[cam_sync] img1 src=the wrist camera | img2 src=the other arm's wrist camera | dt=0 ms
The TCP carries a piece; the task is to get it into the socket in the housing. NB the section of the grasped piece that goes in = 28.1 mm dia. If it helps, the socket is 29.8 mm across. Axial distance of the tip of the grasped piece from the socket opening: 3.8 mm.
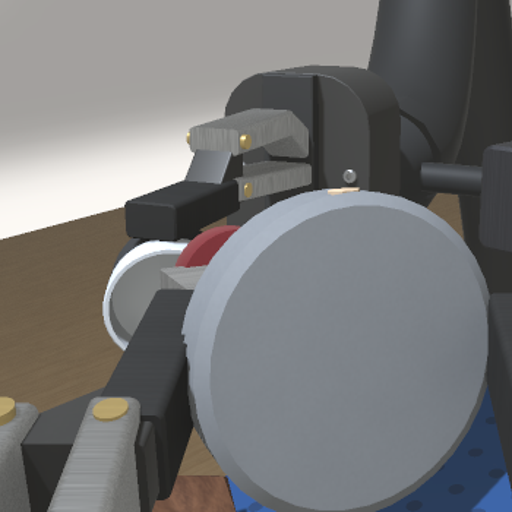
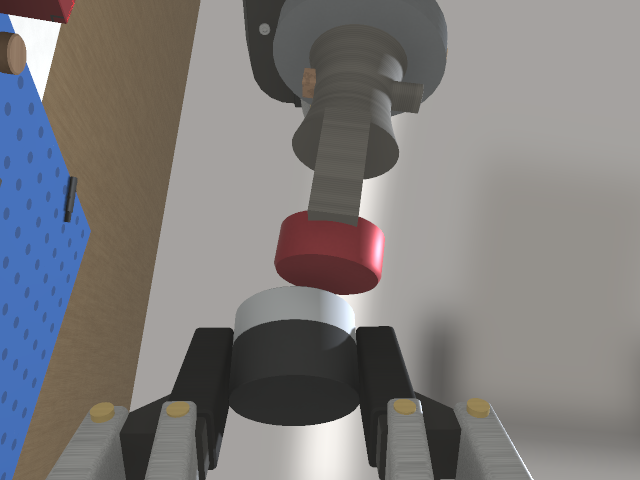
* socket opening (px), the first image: (168,307)
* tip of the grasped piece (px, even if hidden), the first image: (225,278)
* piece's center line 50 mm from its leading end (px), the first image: (291,316)
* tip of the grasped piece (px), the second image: (326,276)
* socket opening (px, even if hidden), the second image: (295,318)
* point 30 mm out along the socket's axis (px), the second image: (296,234)
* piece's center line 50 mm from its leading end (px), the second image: (349,121)
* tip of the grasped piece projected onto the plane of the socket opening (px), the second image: (327,288)
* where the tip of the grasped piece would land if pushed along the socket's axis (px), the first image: (225,273)
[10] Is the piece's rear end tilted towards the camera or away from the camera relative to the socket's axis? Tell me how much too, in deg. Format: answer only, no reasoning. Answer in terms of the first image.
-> towards, 10°
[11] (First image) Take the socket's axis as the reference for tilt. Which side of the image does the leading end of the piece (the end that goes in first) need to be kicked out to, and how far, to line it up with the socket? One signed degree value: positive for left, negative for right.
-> -13°
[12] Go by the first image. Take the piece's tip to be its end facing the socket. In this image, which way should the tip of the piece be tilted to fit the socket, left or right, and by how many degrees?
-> Right, 13 degrees
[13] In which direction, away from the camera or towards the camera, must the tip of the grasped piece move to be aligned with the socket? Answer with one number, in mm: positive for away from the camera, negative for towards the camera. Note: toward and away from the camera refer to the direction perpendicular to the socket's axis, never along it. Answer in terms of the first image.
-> 8.7
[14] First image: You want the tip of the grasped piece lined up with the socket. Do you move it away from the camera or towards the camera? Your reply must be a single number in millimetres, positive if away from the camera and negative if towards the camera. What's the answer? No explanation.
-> 8.7
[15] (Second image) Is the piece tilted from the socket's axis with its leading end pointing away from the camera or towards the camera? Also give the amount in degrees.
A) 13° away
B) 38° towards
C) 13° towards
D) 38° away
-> A
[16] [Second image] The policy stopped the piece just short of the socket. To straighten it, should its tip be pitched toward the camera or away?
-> Its tip should be pitched toward the camera.
